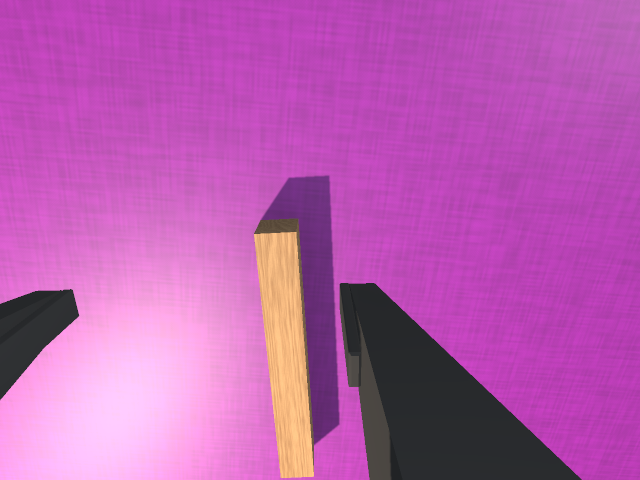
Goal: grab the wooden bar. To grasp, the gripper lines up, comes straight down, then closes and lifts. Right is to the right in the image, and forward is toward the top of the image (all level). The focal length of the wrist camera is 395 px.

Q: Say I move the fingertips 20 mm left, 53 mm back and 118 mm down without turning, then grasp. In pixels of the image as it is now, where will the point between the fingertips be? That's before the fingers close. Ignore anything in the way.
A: (235, 284)

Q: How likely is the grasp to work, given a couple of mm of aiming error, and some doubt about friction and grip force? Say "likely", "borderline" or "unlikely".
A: unlikely

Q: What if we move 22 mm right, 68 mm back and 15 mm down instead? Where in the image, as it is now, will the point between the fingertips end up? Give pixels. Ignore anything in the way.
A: (299, 453)

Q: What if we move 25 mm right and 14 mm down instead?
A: (307, 275)

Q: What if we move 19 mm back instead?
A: (215, 362)

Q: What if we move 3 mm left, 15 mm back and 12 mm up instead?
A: (188, 379)

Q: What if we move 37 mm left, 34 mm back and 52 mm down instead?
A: (158, 313)

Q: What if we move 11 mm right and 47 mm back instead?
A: (260, 442)
